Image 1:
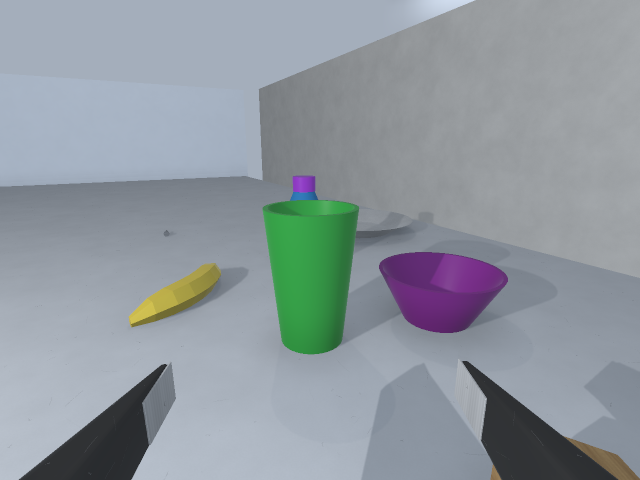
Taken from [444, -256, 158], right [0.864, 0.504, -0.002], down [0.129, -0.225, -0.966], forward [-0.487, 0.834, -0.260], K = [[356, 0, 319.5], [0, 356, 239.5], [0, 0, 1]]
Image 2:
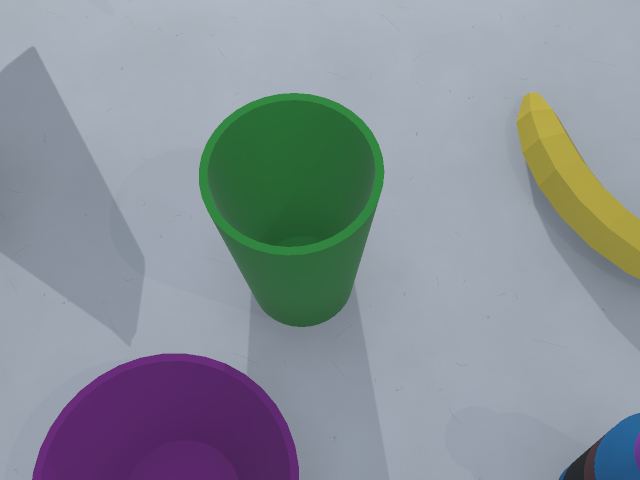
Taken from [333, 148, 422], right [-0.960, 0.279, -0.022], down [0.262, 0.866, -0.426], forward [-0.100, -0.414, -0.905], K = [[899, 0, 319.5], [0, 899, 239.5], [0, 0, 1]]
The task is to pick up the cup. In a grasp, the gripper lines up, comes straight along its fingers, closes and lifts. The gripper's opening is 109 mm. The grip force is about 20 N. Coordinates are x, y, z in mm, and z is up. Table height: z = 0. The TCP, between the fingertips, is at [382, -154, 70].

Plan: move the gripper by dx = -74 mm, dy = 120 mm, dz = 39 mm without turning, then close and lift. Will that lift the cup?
Yes.

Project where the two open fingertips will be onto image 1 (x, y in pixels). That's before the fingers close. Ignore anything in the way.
[239, 212] and [387, 211]

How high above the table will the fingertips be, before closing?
109 mm

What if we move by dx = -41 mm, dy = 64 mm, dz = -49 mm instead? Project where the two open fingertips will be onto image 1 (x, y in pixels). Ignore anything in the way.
[225, 369] and [398, 367]

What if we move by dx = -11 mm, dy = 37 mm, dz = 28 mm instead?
[217, 277] and [450, 275]
